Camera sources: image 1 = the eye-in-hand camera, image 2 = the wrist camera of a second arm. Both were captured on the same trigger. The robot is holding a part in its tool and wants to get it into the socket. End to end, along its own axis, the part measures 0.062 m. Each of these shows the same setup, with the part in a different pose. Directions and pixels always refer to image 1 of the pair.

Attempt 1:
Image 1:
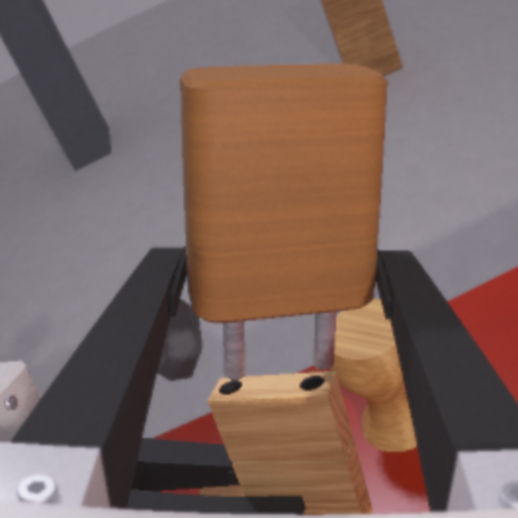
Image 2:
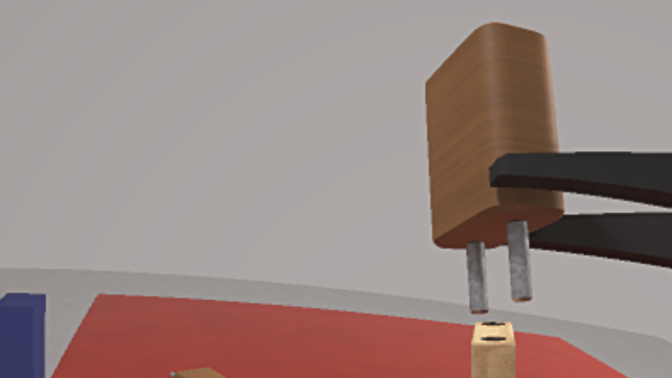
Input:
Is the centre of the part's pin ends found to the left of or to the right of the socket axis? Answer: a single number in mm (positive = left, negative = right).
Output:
-3
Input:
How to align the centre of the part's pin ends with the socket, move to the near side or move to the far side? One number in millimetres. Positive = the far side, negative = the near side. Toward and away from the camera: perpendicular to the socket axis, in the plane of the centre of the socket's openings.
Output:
3
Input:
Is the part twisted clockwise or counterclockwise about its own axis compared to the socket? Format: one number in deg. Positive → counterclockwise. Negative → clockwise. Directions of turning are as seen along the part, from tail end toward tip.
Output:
29
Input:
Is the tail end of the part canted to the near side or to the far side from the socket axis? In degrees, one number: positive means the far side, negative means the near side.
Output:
-3
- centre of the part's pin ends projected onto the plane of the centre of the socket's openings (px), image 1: (285, 388)
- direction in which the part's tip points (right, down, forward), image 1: [-0.02, 0.91, 0.41]

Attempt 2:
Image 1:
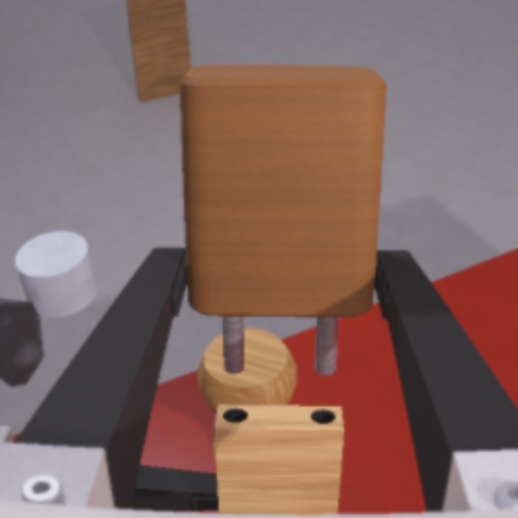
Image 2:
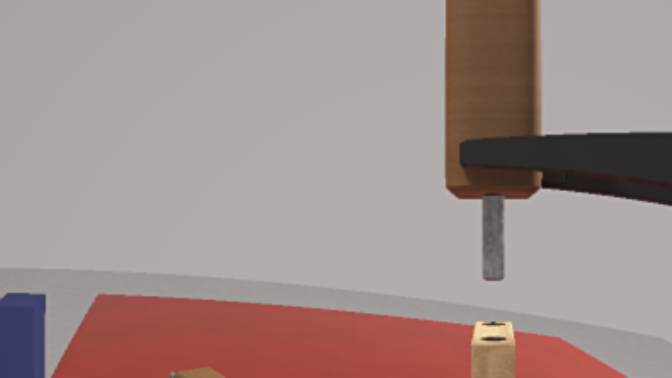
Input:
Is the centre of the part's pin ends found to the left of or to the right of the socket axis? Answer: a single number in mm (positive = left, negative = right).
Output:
0
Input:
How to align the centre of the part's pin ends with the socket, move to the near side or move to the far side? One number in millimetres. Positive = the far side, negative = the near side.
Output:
0
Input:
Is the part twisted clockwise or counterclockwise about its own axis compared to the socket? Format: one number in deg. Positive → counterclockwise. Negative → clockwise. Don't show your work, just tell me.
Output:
0
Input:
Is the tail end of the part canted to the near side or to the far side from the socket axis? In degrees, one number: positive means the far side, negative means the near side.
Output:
0
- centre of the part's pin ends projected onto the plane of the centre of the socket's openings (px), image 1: (279, 416)
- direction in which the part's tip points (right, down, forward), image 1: [-0.02, 0.91, 0.41]

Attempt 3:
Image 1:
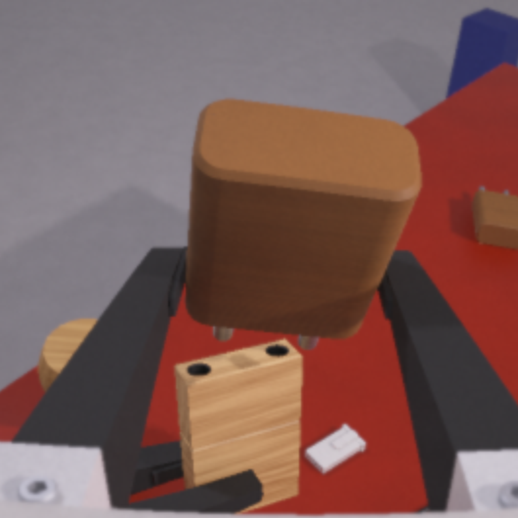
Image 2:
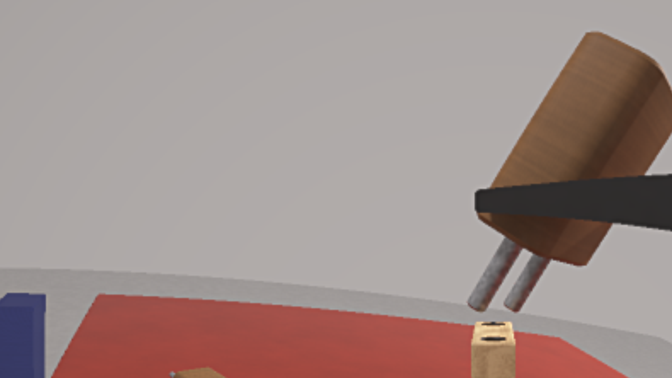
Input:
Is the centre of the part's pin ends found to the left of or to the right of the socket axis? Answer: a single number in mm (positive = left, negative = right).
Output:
-6
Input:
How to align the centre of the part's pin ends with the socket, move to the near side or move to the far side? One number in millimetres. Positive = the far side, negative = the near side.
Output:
-3
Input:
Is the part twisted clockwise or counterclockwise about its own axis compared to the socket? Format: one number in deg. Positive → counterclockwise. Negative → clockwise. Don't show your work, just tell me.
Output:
-27
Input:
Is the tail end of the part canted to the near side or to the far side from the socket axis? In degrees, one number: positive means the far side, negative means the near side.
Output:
-30
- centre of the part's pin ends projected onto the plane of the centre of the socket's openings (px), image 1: (264, 353)
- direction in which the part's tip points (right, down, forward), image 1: [-0.14, 0.57, 0.81]

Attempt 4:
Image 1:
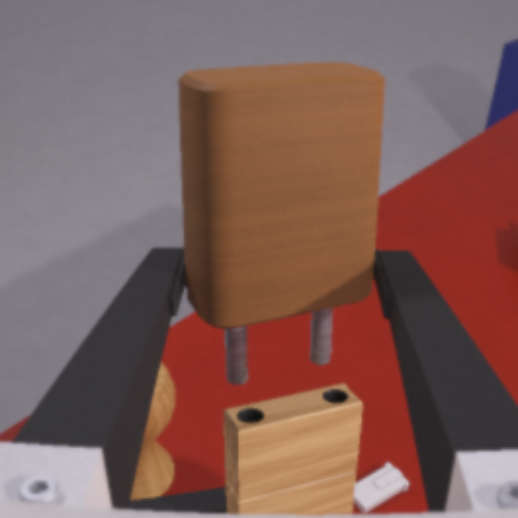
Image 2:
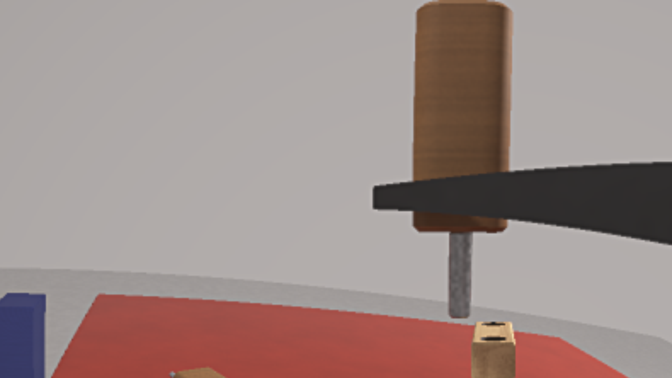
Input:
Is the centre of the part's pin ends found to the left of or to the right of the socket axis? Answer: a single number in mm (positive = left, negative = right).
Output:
3
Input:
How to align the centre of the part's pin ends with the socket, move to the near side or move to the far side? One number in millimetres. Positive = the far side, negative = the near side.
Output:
-6
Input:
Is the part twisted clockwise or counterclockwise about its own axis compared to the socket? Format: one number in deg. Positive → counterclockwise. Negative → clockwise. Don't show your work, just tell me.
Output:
1
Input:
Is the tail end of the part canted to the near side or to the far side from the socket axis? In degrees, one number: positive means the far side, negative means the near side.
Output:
-2
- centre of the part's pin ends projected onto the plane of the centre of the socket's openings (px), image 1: (279, 389)
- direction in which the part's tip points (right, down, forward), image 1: [-0.02, 0.91, 0.41]
